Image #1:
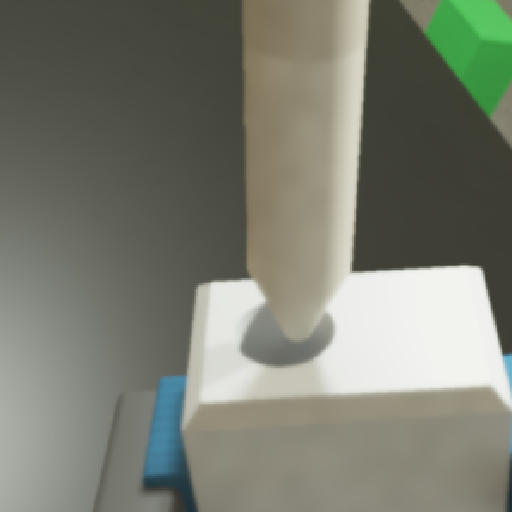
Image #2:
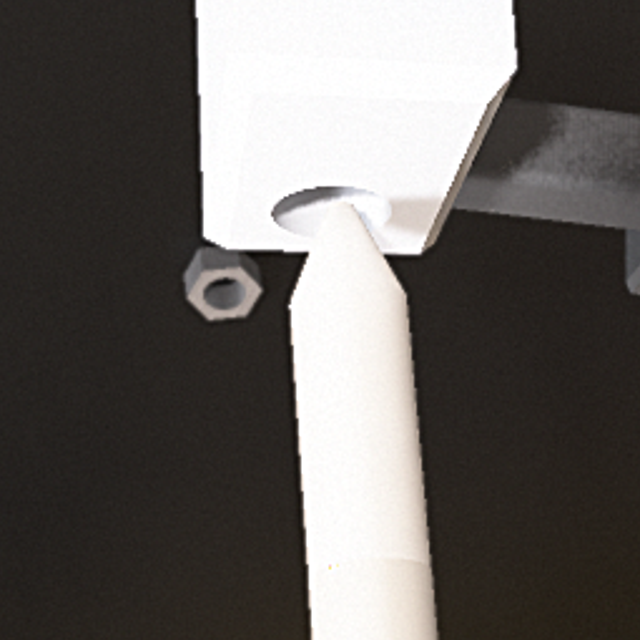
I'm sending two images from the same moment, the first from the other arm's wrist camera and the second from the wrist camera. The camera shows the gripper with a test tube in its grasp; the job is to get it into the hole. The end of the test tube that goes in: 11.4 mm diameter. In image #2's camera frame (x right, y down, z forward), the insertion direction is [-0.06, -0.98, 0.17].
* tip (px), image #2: (341, 209)
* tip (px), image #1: (297, 332)
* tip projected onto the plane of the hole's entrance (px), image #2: (341, 206)

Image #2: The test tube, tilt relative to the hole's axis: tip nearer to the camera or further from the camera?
further

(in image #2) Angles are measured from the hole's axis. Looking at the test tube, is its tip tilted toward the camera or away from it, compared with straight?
away

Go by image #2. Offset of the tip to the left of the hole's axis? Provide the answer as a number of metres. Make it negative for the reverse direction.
-0.0010

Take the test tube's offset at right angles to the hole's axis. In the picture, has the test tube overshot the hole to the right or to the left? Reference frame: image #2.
It has overshot to the right.

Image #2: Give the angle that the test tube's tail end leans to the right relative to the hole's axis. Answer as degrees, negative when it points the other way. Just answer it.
+2

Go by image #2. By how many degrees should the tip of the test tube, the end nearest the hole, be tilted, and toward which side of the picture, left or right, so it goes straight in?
2° to the right
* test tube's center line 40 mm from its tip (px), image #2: (372, 597)
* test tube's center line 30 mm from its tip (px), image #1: (303, 108)
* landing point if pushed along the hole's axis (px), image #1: (297, 334)

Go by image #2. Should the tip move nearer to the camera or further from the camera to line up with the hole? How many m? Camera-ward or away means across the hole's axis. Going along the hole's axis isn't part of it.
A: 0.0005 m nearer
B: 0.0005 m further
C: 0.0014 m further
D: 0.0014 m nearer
C

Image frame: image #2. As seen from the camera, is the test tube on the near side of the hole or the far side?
near
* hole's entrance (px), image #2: (331, 213)
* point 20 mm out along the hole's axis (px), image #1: (269, 189)
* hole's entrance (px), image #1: (284, 331)

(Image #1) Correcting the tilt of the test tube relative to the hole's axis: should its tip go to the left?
no

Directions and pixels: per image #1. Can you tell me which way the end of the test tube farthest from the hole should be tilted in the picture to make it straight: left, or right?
Left
